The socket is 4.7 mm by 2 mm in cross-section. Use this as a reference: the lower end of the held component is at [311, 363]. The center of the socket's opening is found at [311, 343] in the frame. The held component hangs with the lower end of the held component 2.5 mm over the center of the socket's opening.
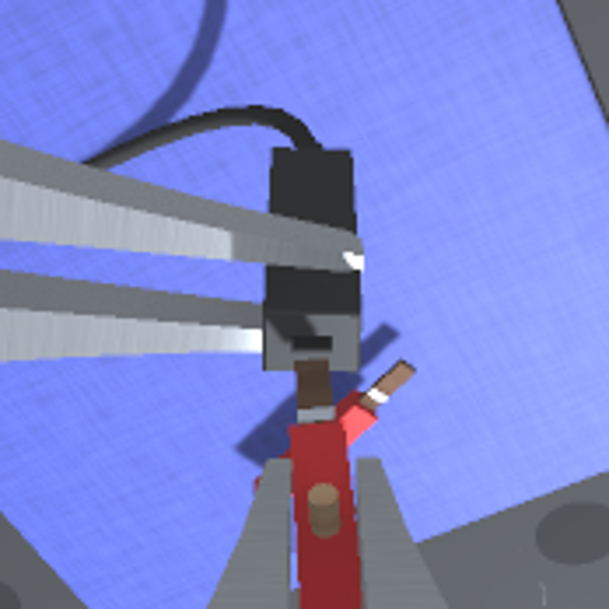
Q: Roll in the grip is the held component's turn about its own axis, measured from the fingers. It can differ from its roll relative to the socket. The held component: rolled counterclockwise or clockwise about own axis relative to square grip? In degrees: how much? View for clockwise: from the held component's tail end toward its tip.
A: Unclear from this view: somewhere between 15° clockwise and 16° counterclockwise. I'd look again from closer, or from another side.
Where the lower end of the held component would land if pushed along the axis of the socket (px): [311, 350]
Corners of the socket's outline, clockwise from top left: [292, 336], [331, 337], [330, 350], [292, 349]
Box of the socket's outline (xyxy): [292, 336, 331, 350]
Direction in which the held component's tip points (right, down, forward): [-0.08, -0.50, 0.86]
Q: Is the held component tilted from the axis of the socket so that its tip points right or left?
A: Left
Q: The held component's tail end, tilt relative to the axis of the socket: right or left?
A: Right
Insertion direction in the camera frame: [-0.02, -0.49, 0.87]
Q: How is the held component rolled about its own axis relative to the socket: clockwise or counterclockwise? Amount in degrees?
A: Can't tell exactly from this view: somewhere between 12° clockwise and 19° counterclockwise. A closer look or another angle would help.
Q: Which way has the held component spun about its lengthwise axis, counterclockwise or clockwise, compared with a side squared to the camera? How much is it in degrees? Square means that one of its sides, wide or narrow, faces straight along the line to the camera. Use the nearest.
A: Can't tell exactly from this view: somewhere between 6° clockwise and 25° counterclockwise. I'd look again from closer, or from another side.
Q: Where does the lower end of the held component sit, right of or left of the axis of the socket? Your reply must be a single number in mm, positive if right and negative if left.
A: 0.0
